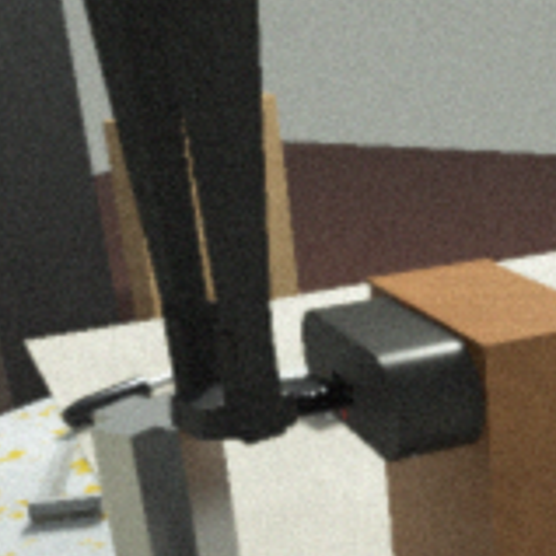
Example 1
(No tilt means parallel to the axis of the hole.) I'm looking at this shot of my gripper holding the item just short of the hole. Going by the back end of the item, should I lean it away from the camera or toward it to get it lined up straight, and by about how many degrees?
Away from the camera, 16°

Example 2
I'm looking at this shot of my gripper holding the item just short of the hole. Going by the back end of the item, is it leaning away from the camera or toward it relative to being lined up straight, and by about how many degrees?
Toward the camera, 16°

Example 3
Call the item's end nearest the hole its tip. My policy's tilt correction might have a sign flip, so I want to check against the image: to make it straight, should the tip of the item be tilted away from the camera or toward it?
The tip should be tilted toward the camera.
